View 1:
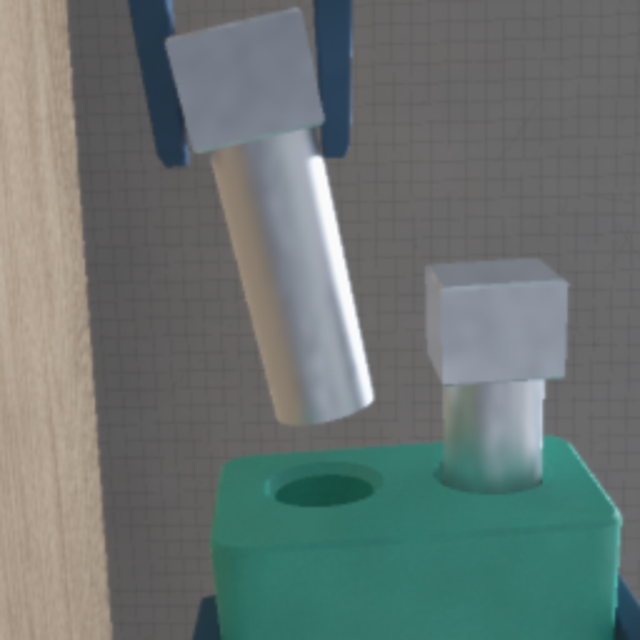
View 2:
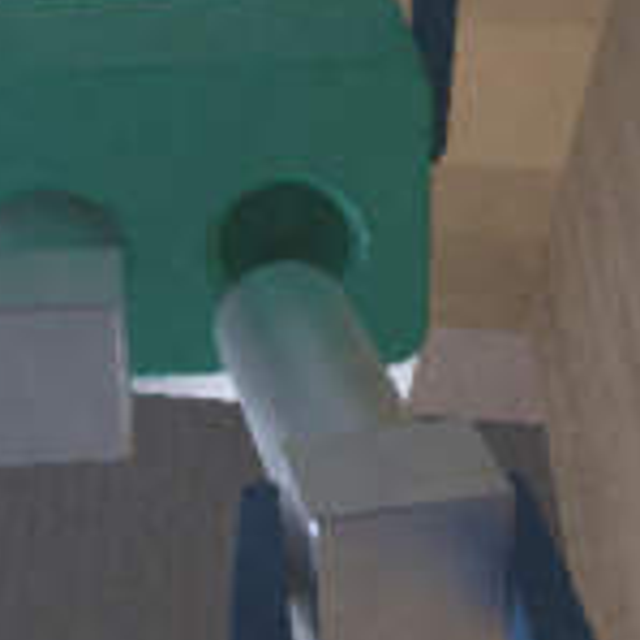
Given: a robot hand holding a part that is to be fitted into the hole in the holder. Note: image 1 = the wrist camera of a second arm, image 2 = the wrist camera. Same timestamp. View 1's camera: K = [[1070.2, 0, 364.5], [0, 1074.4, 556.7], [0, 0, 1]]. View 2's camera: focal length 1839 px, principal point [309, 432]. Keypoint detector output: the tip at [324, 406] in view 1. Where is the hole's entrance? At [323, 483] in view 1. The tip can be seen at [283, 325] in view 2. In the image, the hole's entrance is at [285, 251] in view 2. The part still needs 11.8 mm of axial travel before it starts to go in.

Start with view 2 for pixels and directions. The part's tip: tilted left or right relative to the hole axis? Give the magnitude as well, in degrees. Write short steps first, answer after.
Tip at [283, 325]
50 mm back along its center line: [393, 554]
If it were straight, that would be at [310, 562]
The difference has a component of 84.2 px right
At about 10.73 px/mm, that's 84.2 / 10.73 = 7.8 mm
Its back end leans asin(7.8 / 50) = 9° that way, so its tip points left
Answer: left, 9°

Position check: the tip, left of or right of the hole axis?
left

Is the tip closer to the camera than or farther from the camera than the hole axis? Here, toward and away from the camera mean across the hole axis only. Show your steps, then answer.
View 2: tip at [283, 325], hole at [285, 251]
View 1: tip at [324, 406], hole at [323, 483]
Let g be the gap along the axis, d the offset away from view 2's camera, and s the offset to the right in view 2
s ≈ -1.3 mm
In view 2 it looks 8.4 mm out along the axis: 0.41 g + 0.91 d + 0.01 s = 8.4
In view 1 it looks 12.4 mm out along the axis: 0.93 g + 0.37 d - 0.04 s = 12.4
Solving: g = 11.7 mm, d = 4.0 mm
Answer: farther
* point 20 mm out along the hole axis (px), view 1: [315, 364]
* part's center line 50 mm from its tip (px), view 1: [247, 77]
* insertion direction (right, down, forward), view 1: [0.05, 0.90, 0.43]
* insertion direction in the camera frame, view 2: [-0.06, -0.49, 0.87]
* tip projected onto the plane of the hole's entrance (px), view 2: [278, 282]
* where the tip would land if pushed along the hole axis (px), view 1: [328, 473]

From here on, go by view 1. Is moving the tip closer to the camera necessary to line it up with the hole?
yes

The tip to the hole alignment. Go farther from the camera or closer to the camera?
closer
